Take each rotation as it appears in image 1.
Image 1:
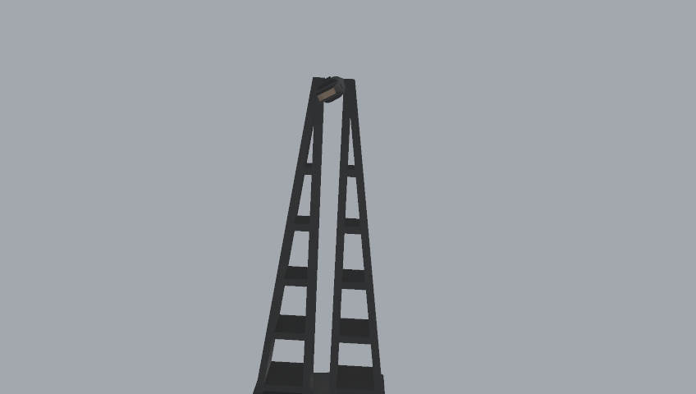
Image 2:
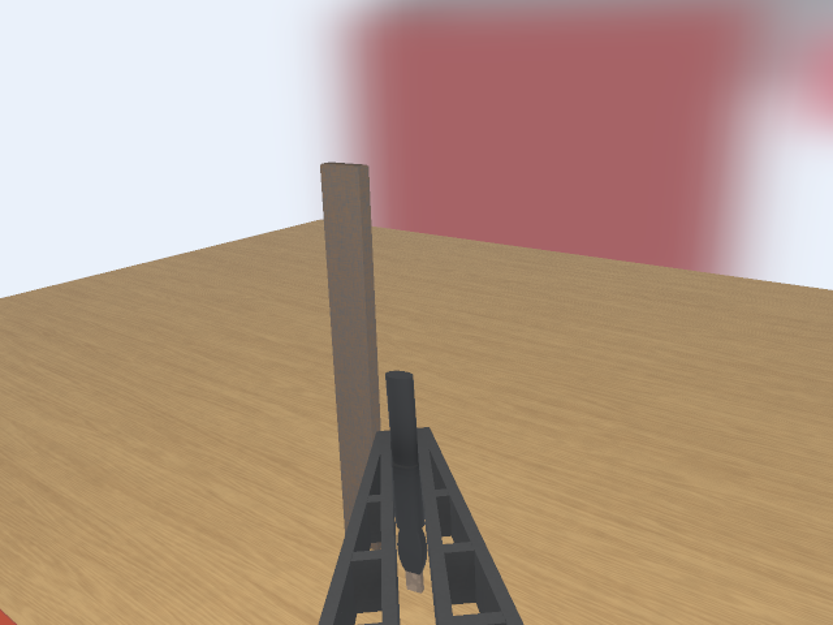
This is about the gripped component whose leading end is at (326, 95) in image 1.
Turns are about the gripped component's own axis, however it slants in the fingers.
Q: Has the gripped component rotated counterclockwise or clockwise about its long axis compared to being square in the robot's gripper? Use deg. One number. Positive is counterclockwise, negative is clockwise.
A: +29.3
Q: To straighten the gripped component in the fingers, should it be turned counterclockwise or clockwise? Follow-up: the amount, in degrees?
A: 29.3 degrees clockwise
